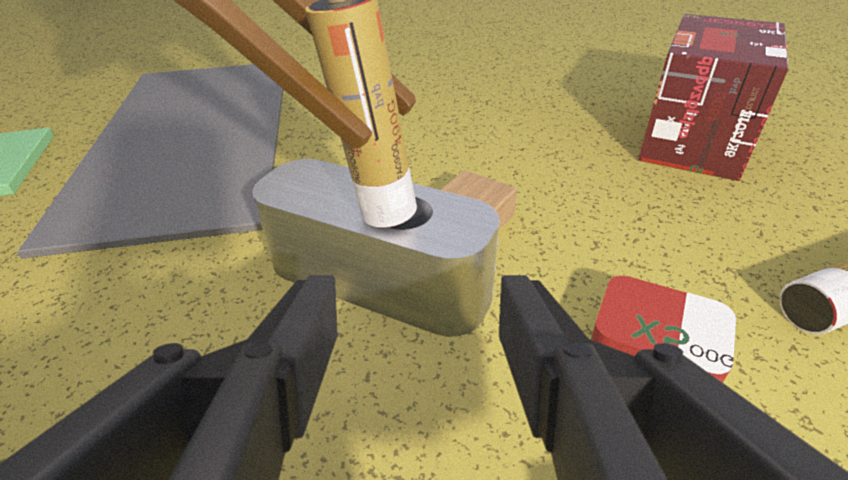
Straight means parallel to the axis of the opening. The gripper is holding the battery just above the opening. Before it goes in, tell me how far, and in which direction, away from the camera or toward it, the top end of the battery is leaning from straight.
2 degrees, away from the camera
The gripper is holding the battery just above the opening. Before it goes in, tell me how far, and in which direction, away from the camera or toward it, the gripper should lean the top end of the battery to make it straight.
2 degrees, toward the camera
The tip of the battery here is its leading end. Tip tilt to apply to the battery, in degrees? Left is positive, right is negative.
+7°
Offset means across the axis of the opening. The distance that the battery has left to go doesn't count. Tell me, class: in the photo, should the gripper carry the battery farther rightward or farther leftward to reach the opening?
It should carry it farther rightward.
